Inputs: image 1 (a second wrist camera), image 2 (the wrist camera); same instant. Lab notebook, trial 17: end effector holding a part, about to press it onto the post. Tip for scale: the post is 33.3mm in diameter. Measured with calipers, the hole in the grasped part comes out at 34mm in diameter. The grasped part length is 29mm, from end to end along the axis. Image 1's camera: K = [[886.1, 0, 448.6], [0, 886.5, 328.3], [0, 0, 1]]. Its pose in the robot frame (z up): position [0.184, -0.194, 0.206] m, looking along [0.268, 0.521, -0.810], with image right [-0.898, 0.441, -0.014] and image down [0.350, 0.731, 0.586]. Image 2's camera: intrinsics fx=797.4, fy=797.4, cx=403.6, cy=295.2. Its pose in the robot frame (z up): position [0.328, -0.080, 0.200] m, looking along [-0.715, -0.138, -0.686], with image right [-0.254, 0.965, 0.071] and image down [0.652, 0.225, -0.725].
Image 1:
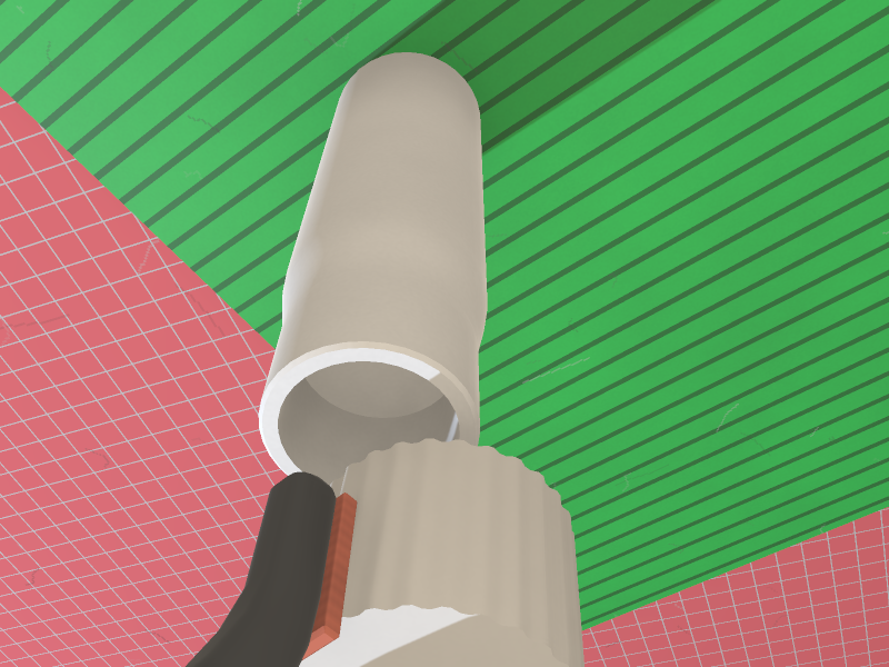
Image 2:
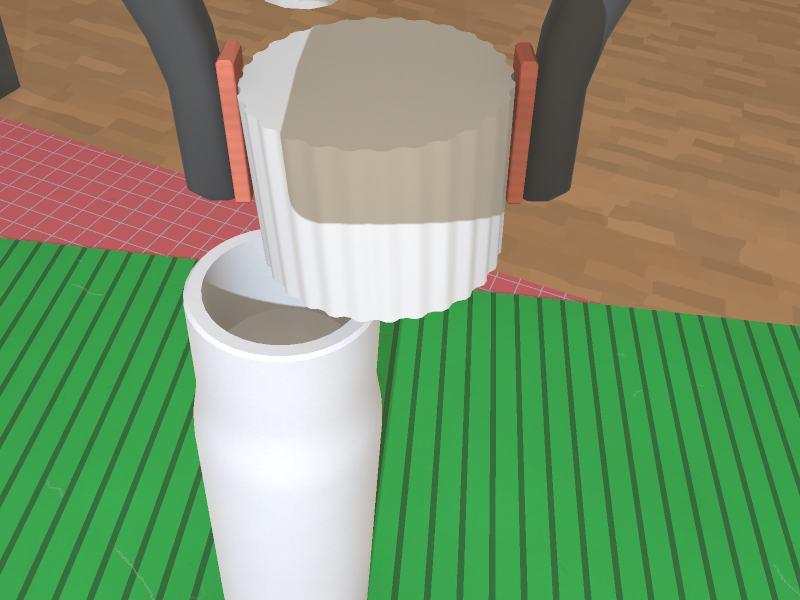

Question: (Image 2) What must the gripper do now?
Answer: Swing the part's tail end 5° to the right, pivoting on its leading end. Shift the part 16 mm to the left. Then guide it straight on.
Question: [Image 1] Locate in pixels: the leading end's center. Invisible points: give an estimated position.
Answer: (444, 539)
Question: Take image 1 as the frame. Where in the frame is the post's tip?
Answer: (369, 432)
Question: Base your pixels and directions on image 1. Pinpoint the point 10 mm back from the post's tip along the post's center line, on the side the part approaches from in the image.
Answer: (362, 481)
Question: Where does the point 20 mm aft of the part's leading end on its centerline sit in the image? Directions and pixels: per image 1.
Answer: (433, 652)
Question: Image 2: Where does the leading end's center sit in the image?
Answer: (383, 239)
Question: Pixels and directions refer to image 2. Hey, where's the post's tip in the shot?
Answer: (283, 286)
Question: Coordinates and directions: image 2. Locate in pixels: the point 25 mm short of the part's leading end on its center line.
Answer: (377, 101)
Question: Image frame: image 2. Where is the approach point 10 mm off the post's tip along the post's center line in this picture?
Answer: (281, 240)
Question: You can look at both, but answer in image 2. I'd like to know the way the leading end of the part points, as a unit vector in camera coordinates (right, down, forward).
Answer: [0.02, 0.73, 0.68]
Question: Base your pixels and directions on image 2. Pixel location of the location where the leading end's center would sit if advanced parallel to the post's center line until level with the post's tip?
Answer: (380, 286)
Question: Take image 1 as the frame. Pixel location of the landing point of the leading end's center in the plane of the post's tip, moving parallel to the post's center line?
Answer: (445, 488)
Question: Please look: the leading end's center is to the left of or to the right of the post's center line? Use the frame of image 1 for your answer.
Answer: right
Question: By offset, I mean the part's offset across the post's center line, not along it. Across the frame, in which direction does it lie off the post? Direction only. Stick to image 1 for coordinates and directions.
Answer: right
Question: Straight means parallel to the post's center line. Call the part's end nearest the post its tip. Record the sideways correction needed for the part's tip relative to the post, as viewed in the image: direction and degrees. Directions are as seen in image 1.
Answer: Left, 3°
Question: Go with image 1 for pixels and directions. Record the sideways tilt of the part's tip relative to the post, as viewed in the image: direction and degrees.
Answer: Right, 3°
